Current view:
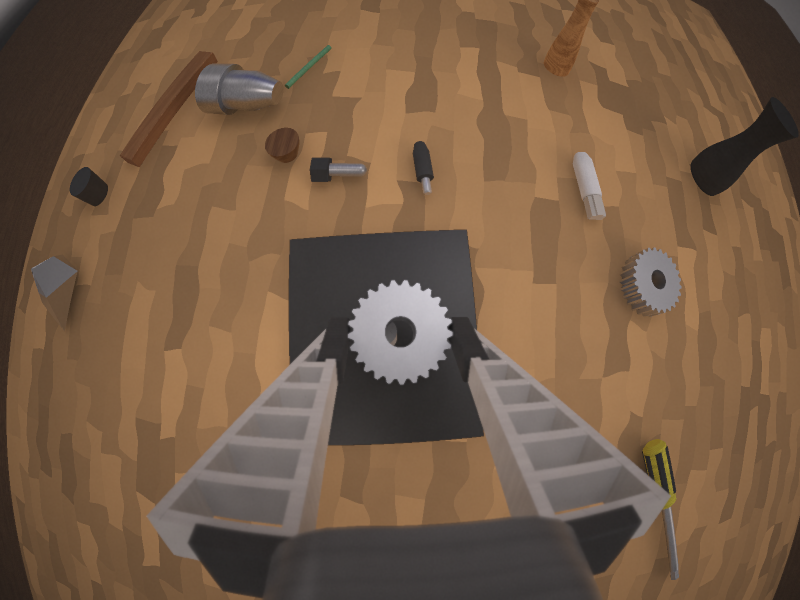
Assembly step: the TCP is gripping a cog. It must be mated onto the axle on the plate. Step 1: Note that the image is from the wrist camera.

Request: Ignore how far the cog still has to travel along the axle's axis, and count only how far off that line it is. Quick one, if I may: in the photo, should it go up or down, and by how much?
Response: Up, 1.8 mm

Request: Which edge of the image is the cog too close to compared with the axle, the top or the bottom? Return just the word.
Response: bottom

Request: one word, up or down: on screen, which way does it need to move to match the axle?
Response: up

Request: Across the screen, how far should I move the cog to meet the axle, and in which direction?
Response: 7.5 mm to the left

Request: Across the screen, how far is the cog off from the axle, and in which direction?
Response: 7.5 mm to the right
